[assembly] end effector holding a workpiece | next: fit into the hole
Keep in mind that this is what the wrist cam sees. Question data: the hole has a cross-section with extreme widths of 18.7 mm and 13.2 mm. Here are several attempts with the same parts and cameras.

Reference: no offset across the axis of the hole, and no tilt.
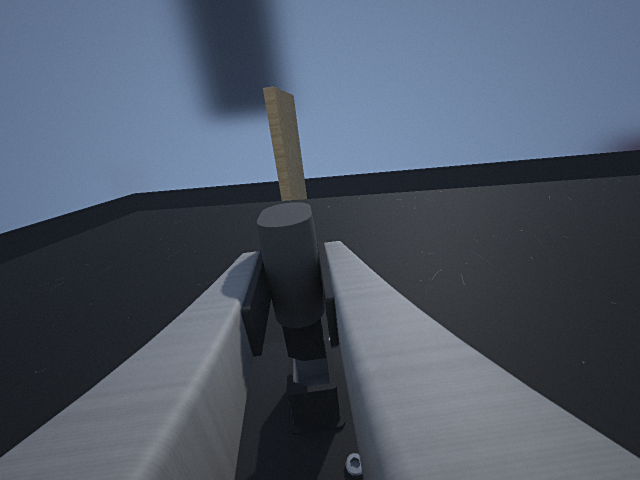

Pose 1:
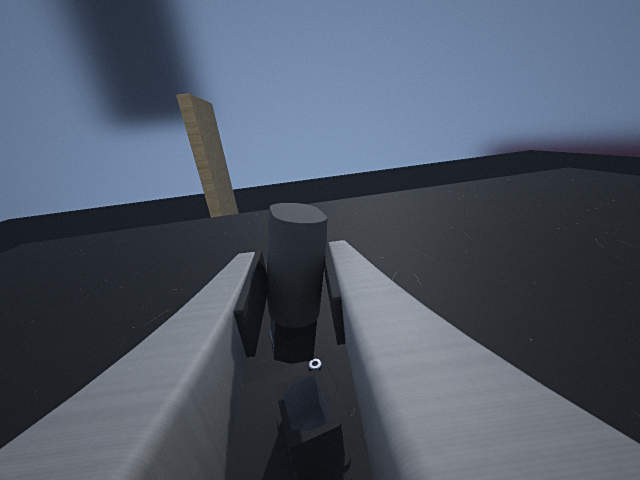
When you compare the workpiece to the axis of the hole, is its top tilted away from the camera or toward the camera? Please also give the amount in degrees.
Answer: away, 0.3°
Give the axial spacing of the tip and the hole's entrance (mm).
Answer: 16 mm

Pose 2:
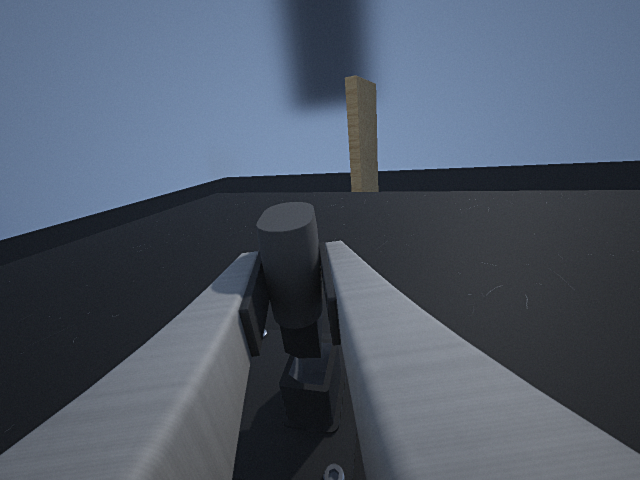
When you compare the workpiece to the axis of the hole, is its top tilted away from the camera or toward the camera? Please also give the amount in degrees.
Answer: toward, 3.6°
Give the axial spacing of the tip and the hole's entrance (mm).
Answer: 8 mm

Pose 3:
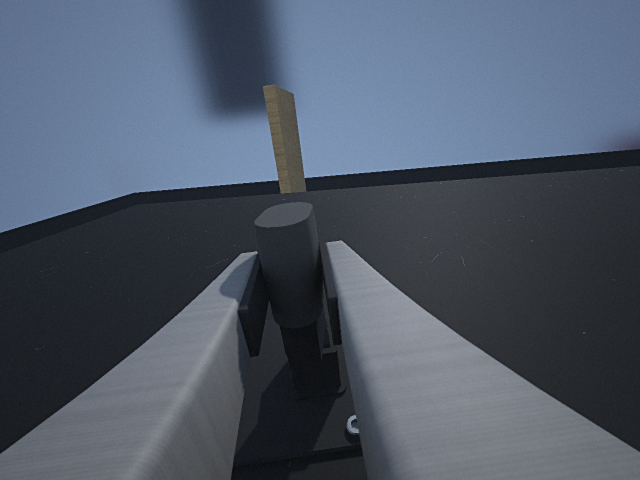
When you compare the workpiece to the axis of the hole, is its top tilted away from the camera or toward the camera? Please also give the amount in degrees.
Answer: 0.0°
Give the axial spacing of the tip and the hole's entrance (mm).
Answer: 0 mm
